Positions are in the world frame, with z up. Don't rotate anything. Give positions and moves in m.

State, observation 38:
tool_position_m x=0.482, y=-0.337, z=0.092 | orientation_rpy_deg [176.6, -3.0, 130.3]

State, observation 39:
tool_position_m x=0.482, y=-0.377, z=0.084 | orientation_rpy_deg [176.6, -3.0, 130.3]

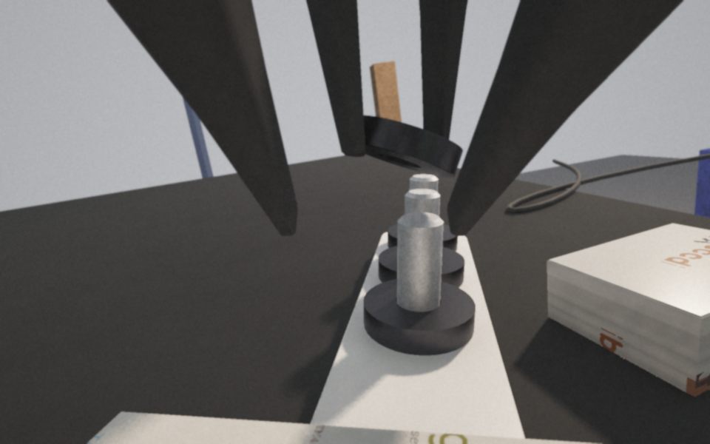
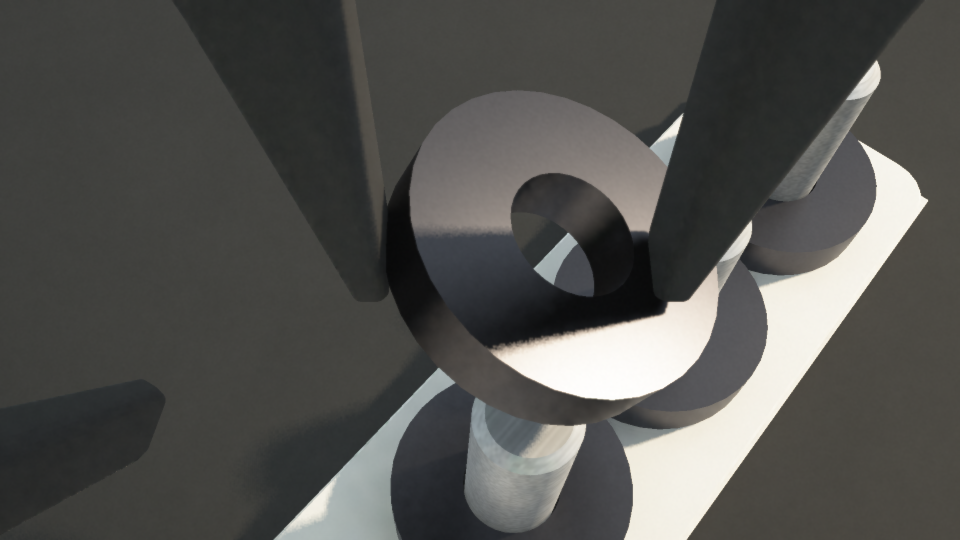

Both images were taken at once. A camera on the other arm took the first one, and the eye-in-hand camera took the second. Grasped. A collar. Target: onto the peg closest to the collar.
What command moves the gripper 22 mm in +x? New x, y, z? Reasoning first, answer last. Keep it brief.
Now at x=0.482, y=-0.377, z=0.084
Move by x=0.022, y=0.000, z=0.000
x: 0.482 + 0.022 = 0.504
y: -0.377 + 0.000 = -0.377
z: 0.084 + 0.000 = 0.084
Final answer: x=0.504, y=-0.377, z=0.084
